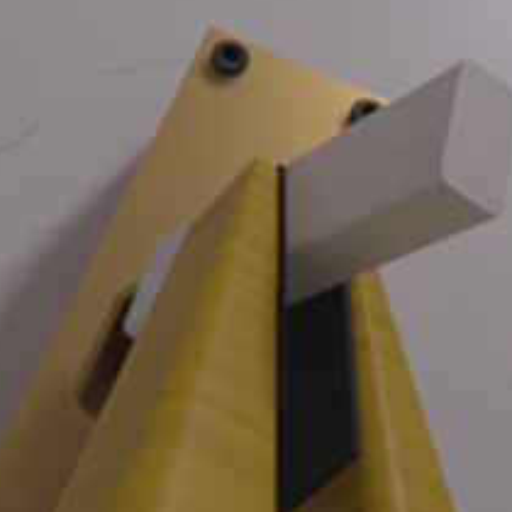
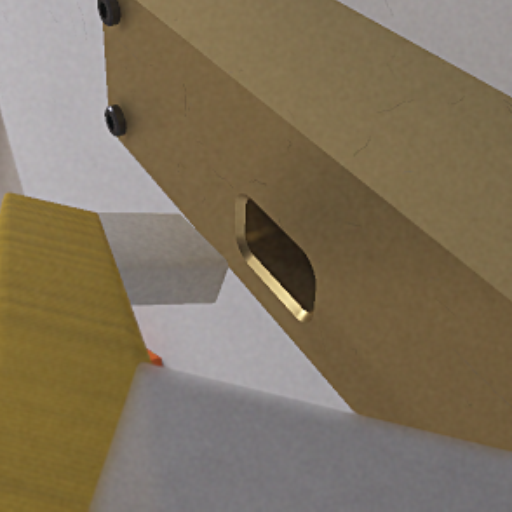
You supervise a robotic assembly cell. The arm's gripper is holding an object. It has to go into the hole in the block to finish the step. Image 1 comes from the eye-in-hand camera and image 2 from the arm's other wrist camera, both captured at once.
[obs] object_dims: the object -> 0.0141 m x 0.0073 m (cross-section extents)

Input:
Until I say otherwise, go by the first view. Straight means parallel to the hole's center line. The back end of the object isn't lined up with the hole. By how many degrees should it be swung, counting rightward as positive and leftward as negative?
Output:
-21°

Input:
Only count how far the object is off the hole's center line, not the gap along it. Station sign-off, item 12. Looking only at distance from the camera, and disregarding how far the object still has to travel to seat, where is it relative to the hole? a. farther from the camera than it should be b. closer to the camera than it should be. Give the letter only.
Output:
a

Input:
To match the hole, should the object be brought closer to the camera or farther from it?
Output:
Closer

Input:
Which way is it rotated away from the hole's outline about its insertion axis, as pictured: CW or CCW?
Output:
CCW

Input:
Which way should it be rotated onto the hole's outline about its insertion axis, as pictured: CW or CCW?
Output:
CW

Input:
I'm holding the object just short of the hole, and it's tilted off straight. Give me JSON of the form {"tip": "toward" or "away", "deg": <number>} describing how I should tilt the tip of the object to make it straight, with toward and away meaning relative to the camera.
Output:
{"tip": "toward", "deg": 2}

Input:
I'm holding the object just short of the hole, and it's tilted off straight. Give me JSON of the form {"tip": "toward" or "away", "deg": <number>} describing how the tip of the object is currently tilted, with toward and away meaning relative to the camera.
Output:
{"tip": "away", "deg": 2}
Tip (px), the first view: [165, 294]
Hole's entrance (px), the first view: [140, 355]
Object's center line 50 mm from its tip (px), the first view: [420, 166]
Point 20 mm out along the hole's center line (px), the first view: [166, 290]
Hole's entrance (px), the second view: [272, 256]
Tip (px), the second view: [195, 256]
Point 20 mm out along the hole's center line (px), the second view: [145, 297]
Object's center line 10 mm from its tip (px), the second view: [136, 257]
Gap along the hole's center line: 9.7 mm
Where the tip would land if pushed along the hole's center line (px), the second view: [254, 237]
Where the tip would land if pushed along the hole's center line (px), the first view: [153, 325]

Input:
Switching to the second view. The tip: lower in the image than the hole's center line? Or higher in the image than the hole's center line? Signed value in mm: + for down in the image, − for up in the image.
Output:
-3.2

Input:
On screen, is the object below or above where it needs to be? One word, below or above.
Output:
above
